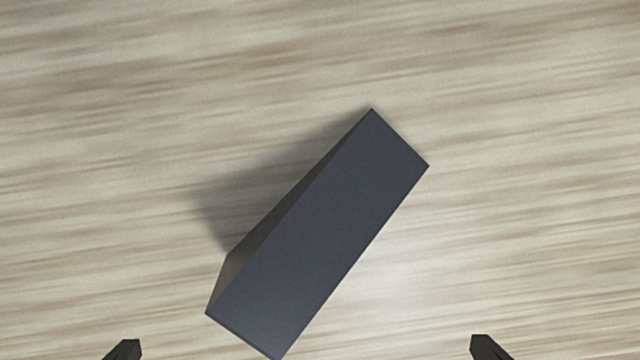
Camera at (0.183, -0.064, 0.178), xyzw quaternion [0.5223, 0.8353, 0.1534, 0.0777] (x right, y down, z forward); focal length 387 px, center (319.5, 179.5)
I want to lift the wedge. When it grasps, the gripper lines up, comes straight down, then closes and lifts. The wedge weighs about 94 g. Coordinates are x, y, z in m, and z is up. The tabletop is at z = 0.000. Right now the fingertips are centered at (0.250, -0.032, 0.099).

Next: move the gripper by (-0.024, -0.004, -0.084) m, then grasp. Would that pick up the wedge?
No

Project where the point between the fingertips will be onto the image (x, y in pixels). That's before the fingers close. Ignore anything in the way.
(322, 161)

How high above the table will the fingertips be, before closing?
0.015 m

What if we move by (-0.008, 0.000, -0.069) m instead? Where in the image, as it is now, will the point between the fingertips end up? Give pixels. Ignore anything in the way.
(315, 209)
